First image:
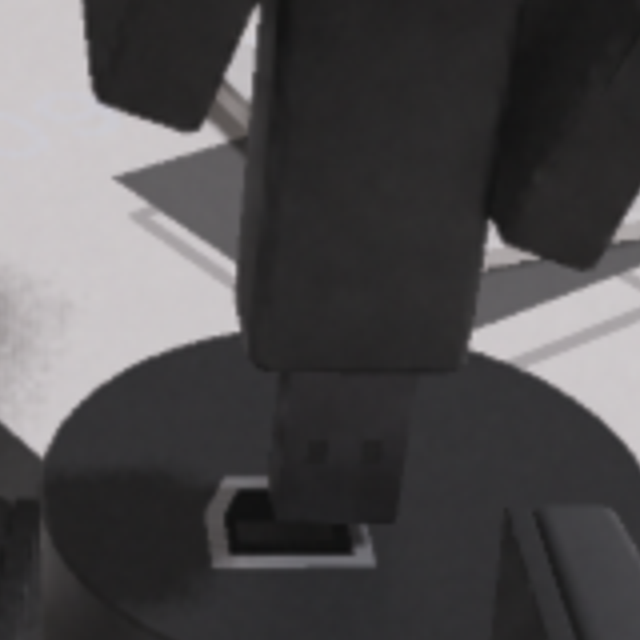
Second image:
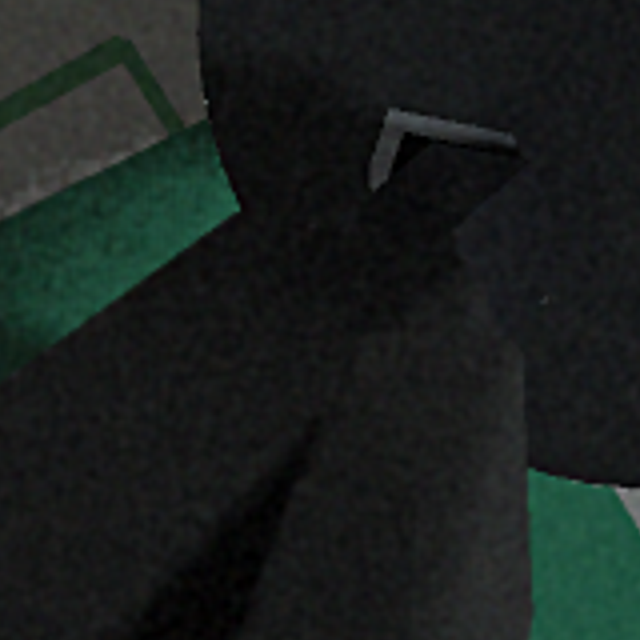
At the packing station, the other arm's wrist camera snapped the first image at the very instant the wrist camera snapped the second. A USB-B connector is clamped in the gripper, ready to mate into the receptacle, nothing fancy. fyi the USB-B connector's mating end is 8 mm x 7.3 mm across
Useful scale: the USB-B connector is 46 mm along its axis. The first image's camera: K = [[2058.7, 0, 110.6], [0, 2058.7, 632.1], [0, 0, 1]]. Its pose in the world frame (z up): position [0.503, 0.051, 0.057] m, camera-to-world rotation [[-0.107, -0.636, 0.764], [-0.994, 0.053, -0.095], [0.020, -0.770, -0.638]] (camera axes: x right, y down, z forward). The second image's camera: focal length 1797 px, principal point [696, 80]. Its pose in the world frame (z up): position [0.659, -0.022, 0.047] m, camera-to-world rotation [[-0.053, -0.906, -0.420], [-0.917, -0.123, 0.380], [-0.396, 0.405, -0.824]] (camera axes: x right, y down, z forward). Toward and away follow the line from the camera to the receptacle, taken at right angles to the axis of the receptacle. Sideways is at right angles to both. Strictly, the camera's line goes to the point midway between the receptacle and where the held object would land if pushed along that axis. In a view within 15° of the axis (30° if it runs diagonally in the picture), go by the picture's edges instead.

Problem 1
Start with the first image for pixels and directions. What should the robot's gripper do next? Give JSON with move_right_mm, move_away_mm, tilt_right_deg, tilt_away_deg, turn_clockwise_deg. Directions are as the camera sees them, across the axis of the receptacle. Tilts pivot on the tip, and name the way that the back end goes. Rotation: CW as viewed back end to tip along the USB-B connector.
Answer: {"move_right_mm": -2.6, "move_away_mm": -1.4, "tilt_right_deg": -1, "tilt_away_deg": -3, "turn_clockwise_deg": 0}
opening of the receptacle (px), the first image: [285, 522]
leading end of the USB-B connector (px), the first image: [327, 494]
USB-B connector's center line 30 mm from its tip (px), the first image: [381, 63]
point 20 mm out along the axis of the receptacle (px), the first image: [310, 257]
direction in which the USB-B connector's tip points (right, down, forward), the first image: [-0.04, 0.80, 0.60]
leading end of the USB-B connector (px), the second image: [486, 211]
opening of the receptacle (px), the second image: [455, 203]
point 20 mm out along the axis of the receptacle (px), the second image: [230, 408]
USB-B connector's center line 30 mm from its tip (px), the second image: [116, 547]
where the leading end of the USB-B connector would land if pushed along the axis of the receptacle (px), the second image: [500, 198]
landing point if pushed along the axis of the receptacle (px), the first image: [325, 513]
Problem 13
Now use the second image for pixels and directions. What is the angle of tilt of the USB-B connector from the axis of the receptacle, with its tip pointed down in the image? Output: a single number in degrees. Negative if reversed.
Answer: +1
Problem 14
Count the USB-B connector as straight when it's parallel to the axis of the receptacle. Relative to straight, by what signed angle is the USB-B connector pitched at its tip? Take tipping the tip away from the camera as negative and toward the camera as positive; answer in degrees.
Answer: -3°
